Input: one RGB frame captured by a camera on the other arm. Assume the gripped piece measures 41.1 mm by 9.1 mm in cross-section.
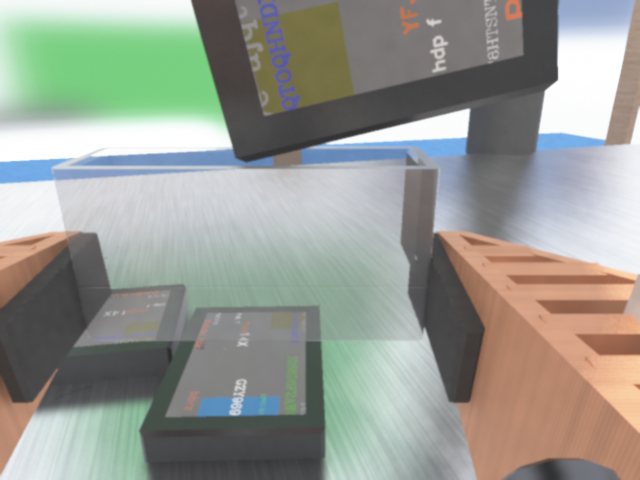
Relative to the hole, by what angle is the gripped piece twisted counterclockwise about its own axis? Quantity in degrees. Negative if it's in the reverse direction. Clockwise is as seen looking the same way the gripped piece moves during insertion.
8.4
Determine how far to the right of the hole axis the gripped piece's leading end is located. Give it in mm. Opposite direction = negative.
18.2
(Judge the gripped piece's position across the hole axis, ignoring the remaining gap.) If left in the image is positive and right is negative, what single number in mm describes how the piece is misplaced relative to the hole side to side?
-18.2 mm
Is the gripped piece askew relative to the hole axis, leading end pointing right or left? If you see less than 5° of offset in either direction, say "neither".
right
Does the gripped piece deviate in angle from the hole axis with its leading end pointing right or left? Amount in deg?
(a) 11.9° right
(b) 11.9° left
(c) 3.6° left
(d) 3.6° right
a
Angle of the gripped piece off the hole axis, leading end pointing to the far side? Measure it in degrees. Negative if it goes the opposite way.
1.0
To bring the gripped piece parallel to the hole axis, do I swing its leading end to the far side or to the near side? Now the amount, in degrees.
1.0° to the near side
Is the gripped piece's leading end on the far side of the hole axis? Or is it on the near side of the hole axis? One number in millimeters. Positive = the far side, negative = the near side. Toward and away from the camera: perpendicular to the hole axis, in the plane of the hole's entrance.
1.3
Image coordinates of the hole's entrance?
[253, 156]
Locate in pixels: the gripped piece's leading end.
[391, 122]
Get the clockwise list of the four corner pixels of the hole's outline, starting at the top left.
[72, 165], [109, 149], [406, 149], [422, 165]
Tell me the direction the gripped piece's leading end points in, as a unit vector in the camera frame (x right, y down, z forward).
[0.21, 0.91, 0.37]
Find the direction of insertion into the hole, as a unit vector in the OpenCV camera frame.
[0.00, 0.93, 0.36]
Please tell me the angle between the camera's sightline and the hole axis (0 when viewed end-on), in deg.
78.6
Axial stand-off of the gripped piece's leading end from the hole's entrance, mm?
4.2 mm
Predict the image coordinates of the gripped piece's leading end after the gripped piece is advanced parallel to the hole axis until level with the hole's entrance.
[389, 154]
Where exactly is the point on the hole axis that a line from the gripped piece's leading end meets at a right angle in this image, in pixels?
[251, 123]
